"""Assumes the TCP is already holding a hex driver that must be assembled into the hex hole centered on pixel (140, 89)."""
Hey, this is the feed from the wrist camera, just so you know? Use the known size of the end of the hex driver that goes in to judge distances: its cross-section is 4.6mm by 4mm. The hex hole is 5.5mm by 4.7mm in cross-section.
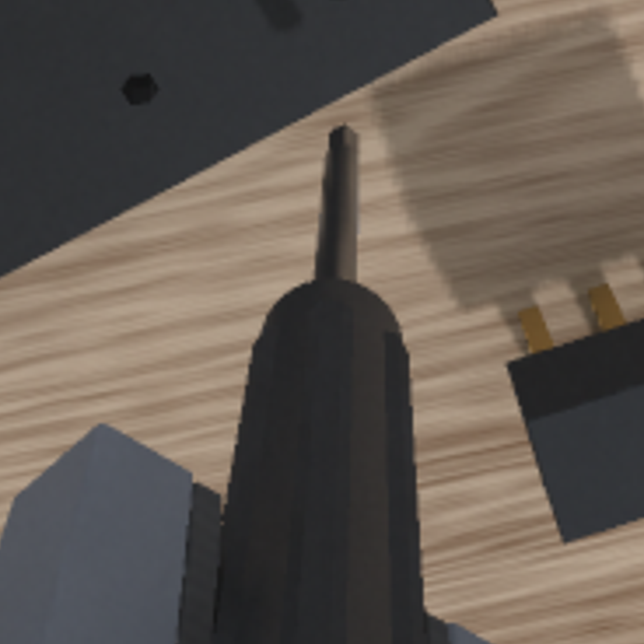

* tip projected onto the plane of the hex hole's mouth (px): (334, 105)

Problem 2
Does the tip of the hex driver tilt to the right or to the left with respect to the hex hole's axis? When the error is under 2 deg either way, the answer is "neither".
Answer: right

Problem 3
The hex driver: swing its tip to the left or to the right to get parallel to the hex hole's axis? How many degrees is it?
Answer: left, 6.7 deg
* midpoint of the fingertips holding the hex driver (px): (280, 586)
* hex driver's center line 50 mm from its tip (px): (335, 274)
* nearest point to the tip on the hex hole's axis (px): (140, 122)

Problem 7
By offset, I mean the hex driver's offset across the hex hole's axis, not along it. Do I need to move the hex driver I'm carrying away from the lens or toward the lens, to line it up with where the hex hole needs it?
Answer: I need to move it toward the lens.

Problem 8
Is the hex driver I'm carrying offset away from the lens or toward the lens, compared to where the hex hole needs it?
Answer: It's offset away from the lens.

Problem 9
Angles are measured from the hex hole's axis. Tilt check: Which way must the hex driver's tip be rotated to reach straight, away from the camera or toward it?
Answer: The tip must be rotated 15.0° toward the camera.

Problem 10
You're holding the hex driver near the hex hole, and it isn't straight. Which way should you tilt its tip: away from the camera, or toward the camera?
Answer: toward

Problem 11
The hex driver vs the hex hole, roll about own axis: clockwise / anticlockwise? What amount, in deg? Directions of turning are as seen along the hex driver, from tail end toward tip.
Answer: Can't tell exactly from this view: somewhere between 6.0 deg anticlockwise and 35.0 deg anticlockwise. I'd look again from closer, or from another side.
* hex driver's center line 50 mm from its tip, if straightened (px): (401, 375)
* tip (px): (343, 139)
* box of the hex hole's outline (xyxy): [121, 74, 158, 104]
